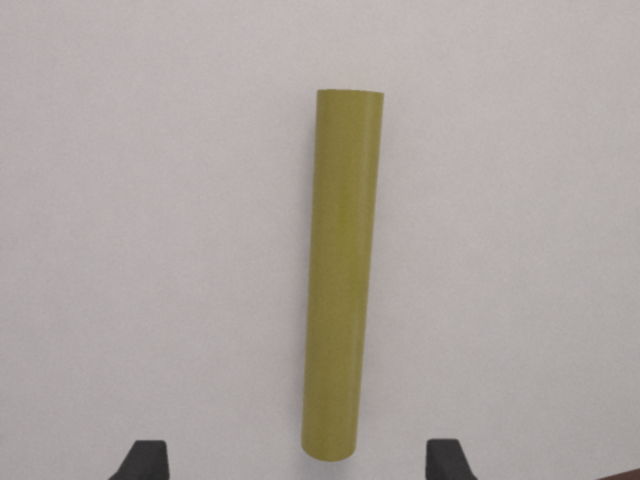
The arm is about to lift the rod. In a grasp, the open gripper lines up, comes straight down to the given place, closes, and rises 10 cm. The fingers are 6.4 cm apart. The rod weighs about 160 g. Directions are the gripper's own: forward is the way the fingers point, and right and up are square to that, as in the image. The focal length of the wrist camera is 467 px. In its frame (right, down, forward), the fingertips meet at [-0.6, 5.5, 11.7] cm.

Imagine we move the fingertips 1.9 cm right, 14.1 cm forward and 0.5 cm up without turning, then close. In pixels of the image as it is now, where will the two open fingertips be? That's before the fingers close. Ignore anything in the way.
[288, 269] and [406, 268]

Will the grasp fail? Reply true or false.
false
